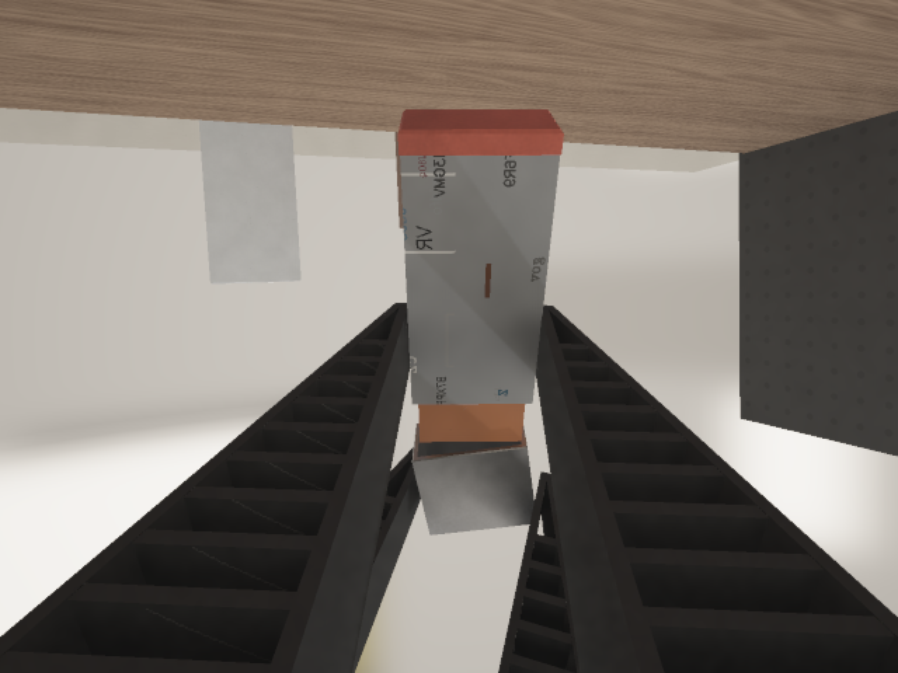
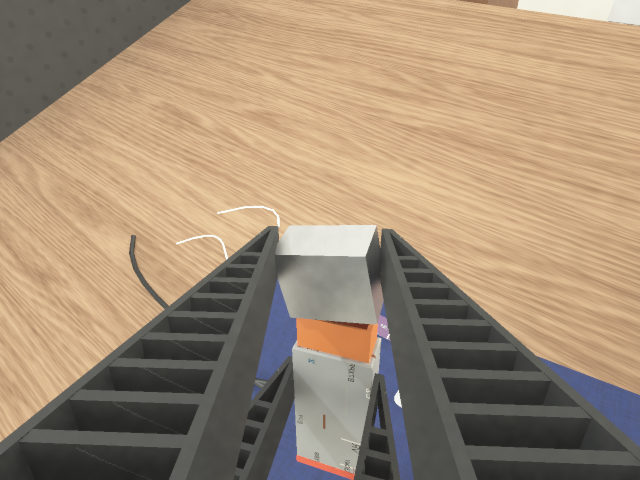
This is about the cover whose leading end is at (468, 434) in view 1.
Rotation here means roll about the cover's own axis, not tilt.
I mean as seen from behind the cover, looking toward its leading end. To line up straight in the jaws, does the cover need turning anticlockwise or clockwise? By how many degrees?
Anticlockwise, 15.9°
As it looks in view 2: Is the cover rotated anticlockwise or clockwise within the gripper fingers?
Clockwise
